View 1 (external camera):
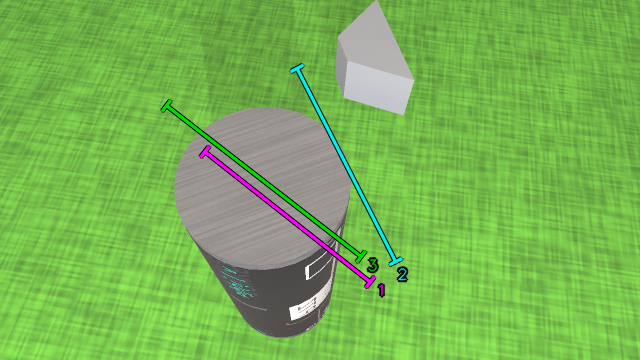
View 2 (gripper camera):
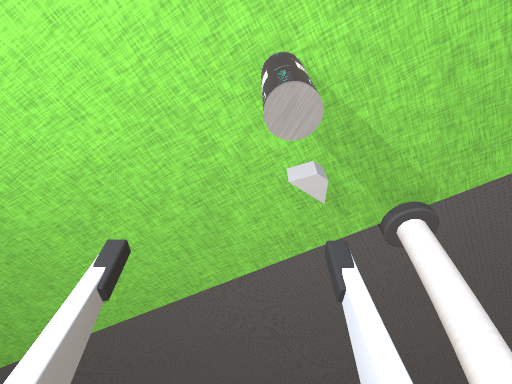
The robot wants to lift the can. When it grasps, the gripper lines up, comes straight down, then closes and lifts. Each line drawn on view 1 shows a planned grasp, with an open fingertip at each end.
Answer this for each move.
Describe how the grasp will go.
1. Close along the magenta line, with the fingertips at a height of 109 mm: It's held firmly, and lifts cleanly.
